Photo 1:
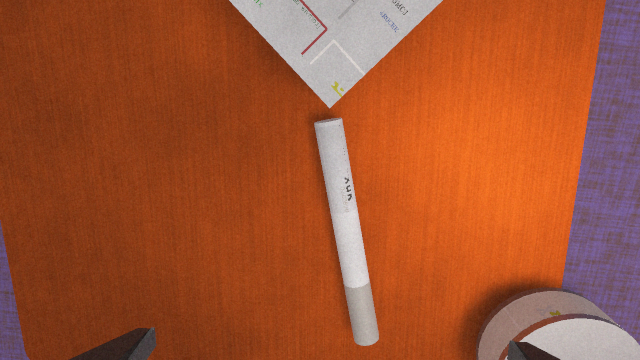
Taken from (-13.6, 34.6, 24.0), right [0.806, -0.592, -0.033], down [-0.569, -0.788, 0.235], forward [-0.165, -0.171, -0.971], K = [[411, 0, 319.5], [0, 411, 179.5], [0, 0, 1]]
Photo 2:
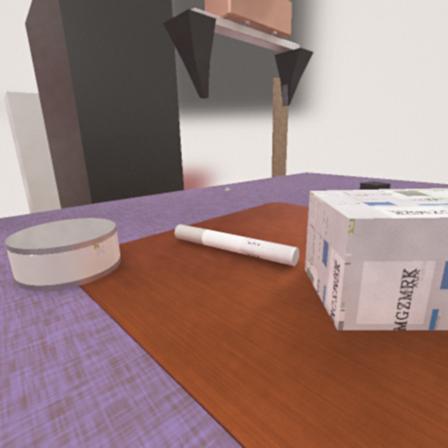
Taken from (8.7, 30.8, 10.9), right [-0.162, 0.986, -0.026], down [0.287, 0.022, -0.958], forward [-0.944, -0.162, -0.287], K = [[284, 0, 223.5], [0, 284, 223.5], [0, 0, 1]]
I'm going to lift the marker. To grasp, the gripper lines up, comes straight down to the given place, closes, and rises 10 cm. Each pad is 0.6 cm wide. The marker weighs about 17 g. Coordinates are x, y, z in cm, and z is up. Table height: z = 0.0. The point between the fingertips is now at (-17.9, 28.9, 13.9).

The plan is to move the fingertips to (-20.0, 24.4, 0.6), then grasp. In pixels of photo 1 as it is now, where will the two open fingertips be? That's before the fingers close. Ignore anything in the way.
(268, 276) and (427, 282)

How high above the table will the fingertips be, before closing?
0.6 cm

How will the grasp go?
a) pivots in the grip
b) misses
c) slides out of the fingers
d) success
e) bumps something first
d
